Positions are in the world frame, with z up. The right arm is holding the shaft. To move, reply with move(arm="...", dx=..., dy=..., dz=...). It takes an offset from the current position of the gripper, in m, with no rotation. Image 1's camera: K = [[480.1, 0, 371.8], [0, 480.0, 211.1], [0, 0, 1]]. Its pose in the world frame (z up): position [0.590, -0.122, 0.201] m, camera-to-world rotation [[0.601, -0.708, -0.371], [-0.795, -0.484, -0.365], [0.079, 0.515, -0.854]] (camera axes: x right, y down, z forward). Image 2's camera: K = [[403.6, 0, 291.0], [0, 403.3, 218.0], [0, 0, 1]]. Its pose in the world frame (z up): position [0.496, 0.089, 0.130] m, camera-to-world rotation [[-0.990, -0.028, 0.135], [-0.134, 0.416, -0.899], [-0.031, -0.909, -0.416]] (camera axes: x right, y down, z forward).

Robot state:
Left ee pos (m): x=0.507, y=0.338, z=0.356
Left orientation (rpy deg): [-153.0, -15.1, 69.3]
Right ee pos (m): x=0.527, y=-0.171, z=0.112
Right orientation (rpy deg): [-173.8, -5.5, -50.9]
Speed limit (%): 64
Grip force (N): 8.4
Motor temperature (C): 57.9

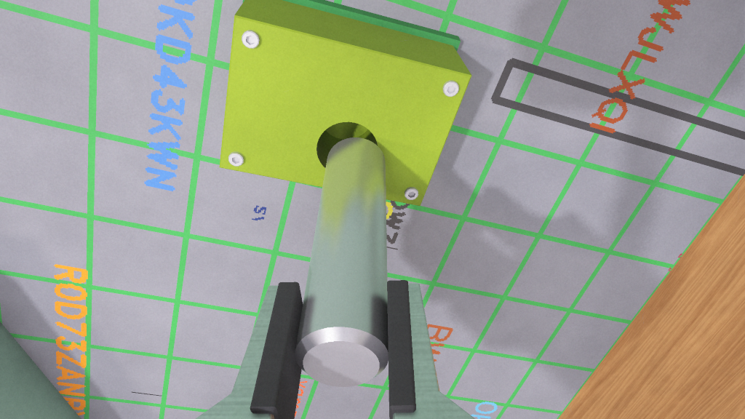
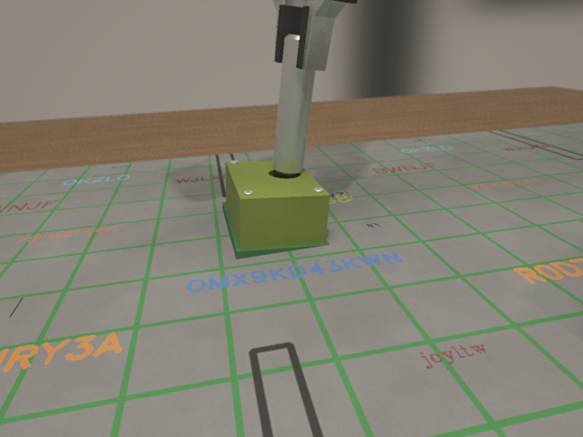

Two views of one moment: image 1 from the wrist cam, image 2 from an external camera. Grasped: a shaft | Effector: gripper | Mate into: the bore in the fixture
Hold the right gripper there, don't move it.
move(arm="right", dx=0.000, dy=0.000, dz=0.000)

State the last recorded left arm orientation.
[-153.0, -15.1, 69.3]
